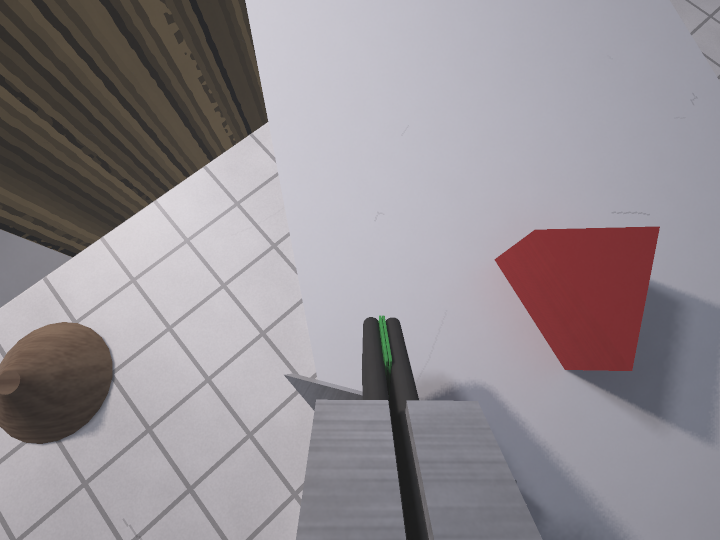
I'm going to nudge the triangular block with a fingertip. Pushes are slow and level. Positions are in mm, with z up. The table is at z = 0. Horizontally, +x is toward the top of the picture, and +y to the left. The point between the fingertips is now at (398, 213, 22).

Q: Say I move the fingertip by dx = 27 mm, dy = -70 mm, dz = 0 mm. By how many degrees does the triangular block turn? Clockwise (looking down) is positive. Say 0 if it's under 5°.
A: 28
